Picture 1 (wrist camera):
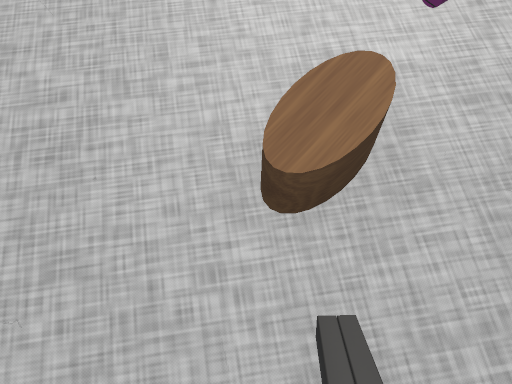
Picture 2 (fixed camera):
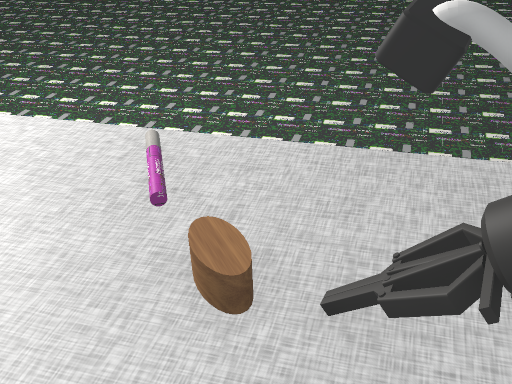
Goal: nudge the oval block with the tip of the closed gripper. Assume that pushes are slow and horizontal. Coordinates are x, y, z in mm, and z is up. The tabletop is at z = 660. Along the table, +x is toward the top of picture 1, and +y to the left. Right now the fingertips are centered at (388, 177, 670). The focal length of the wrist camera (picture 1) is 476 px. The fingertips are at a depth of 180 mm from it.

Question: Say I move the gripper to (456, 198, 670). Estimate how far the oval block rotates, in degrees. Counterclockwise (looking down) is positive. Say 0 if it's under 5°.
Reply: -19

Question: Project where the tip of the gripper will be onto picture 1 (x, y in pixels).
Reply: (276, 171)

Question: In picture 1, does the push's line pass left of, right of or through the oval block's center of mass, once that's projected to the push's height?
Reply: Left of it

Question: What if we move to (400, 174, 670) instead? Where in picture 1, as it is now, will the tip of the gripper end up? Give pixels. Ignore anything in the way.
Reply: (339, 294)

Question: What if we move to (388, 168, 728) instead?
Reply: (402, 276)

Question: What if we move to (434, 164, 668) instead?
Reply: (356, 219)

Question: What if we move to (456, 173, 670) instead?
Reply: (331, 171)

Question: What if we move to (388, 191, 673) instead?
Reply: (298, 324)

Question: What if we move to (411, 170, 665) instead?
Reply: (346, 270)
